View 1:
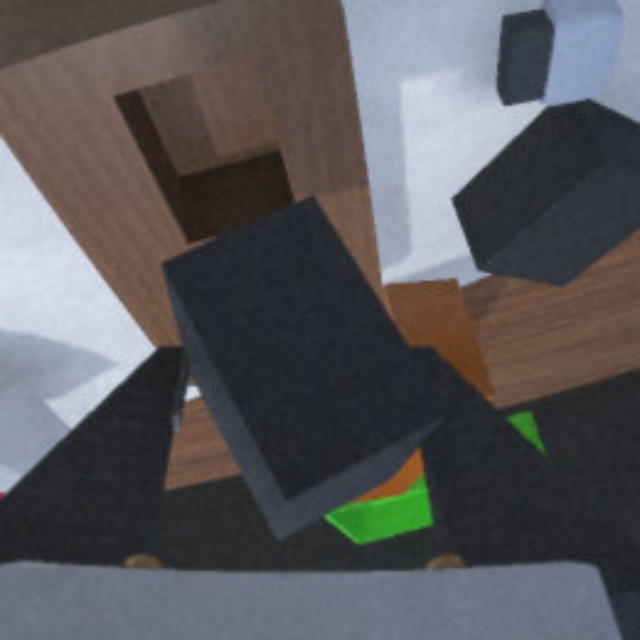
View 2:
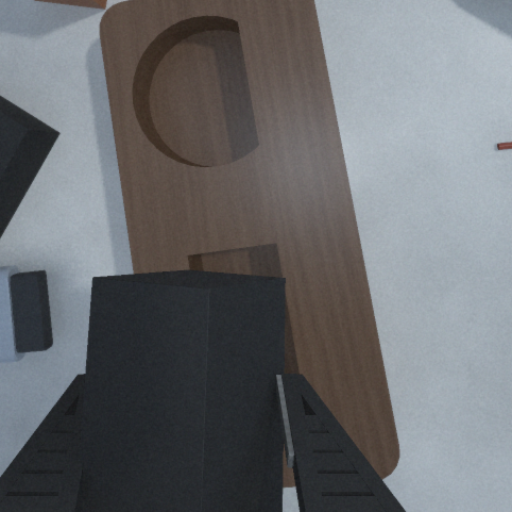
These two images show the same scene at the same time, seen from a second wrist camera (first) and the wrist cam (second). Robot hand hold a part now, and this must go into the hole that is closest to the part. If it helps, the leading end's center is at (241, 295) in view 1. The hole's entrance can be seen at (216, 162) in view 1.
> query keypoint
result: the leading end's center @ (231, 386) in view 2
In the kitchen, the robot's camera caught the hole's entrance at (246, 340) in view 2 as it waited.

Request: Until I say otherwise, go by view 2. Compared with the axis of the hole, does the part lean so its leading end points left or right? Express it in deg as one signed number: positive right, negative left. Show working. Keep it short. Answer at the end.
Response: Leading end at (231, 386)
30 mm back along its center line: (168, 416)
If it were straight, that would be at (212, 442)
The difference has a component of 50.2 px left
At about 5.21 px/mm, that's 50.2 / 5.21 = 9.6 mm
Its back end leans asin(9.6 / 30) = 19° that way, so its leading end points right
Answer: 19

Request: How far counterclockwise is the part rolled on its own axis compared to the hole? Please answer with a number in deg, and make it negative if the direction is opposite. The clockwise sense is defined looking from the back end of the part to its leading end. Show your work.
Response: Across its leading end, its midline runs from (228, 507) to (234, 273)
Matched to the hole, that would run from (245, 510) to (219, 273)
So it's rolled about 10° clockwise
Answer: -10

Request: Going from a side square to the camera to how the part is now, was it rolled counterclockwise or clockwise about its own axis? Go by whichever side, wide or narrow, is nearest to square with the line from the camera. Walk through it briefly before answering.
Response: Across its leading end, its midline runs from (228, 507) to (234, 273)
Square to the camera, that would run from (281, 505) to (188, 283)
So it's rolled about 30° clockwise
Answer: clockwise

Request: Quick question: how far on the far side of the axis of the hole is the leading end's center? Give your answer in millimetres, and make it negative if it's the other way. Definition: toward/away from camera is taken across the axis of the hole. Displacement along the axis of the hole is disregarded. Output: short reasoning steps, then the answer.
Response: View 2: leading end at (231, 386), hole at (246, 340)
View 1: leading end at (241, 295), hole at (216, 162)
Let g be the gap along the axis, d the offset away from view 2's camera, and s the offset to the right in view 2
s ≈ 0.3 mm
In view 2 it looks 11.0 mm out along the axis: 0.29 g + 0.96 d = 11.0
In view 1 it looks 25.1 mm out along the axis: 0.77 g - 0.6 d - 0.24 s = 25.1
Solving: g = 33.7 mm, d = 1.3 mm
Answer: 1.3

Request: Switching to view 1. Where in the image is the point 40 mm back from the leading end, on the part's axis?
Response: (347, 484)

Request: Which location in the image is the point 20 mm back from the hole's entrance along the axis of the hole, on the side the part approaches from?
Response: (229, 238)

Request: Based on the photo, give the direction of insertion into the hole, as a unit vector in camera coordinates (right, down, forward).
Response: [-0.19, -0.85, 0.49]

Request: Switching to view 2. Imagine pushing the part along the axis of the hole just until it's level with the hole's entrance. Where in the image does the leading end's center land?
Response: (245, 345)

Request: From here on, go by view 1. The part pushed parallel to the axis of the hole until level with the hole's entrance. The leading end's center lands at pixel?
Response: (216, 157)

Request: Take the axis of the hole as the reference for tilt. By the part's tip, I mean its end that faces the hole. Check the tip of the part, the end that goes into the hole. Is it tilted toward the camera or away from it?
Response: Toward the camera

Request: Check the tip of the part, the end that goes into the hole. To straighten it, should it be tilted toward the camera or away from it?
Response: Away from it
